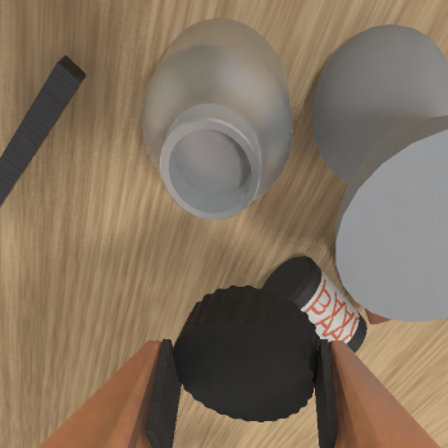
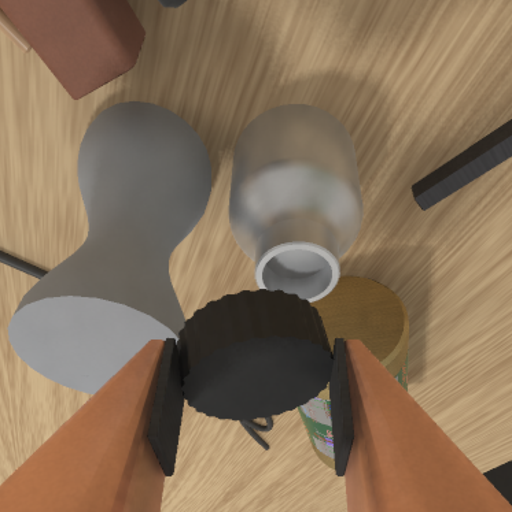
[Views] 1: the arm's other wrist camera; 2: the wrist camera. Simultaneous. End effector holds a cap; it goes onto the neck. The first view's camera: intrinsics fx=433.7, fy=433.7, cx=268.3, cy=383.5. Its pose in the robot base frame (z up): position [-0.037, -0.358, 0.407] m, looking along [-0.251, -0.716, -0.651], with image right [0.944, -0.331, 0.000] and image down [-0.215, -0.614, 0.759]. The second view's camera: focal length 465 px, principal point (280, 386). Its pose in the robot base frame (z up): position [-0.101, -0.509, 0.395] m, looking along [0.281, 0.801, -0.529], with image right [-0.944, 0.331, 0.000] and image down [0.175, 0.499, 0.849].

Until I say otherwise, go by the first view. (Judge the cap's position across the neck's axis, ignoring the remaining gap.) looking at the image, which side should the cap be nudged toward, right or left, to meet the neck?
left
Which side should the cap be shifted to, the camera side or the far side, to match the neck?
The camera side, 20.6 mm.
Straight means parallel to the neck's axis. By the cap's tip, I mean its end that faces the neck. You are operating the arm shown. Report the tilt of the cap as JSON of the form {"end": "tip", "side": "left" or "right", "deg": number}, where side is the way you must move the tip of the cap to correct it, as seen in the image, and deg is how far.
{"end": "tip", "side": "left", "deg": 11}
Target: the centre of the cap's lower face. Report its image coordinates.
(253, 342)
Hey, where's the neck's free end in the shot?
(210, 174)
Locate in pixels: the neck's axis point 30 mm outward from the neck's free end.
(199, 231)
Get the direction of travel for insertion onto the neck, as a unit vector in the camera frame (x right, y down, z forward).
[0.00, -0.76, 0.65]
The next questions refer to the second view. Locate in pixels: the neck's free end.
(297, 276)
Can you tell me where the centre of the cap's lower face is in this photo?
(251, 340)
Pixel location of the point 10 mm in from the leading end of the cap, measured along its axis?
(258, 375)
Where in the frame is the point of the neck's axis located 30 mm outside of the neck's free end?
(299, 350)
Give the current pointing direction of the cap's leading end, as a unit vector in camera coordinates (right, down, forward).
[-0.19, -0.84, 0.50]
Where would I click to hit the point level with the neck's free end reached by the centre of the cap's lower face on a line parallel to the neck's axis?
(256, 218)
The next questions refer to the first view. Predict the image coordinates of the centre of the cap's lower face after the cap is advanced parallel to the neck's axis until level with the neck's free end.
(256, 246)
